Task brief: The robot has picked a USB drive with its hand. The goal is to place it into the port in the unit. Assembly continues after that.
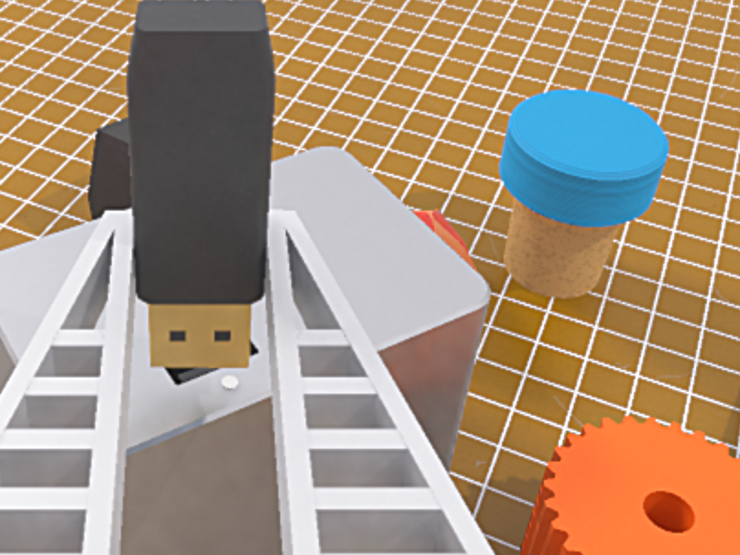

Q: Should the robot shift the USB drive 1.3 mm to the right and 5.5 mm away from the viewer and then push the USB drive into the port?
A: Not yet. Twist the USB drive 27.9° anticlockwise, as seen from its top. Then make that move, and push it straight in.
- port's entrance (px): (210, 356)
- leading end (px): (199, 355)
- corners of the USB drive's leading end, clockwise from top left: (151, 341), (247, 341), (249, 369), (149, 368)
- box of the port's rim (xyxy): [159, 328, 260, 386]
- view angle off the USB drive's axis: 42.7°
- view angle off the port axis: 42.6°
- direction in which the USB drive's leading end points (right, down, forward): [0.00, 0.79, 0.62]
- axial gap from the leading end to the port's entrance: 6.2 mm
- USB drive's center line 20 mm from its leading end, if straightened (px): (200, 231)
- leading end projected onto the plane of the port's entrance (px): (199, 389)
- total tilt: 0.0°
